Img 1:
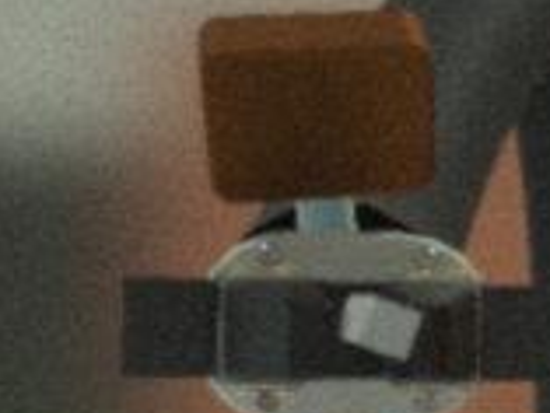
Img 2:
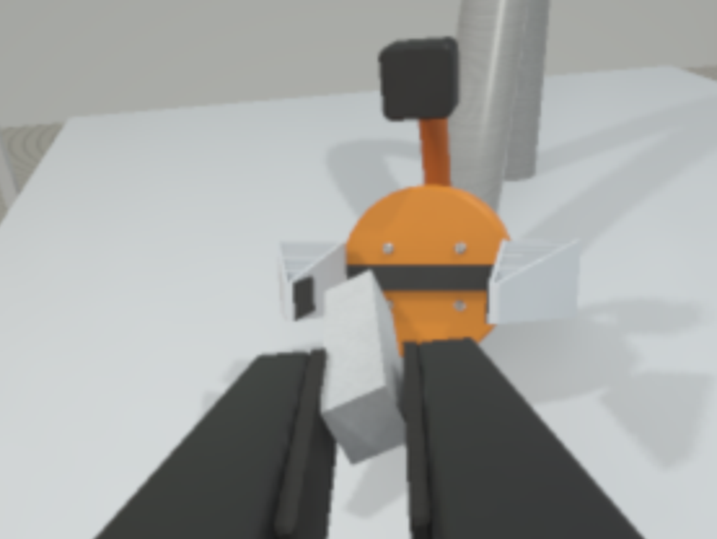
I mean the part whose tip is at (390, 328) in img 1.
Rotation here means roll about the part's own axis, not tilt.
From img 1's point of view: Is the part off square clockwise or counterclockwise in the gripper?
clockwise

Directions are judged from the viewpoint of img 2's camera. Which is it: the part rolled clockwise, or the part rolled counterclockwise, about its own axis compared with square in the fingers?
counterclockwise
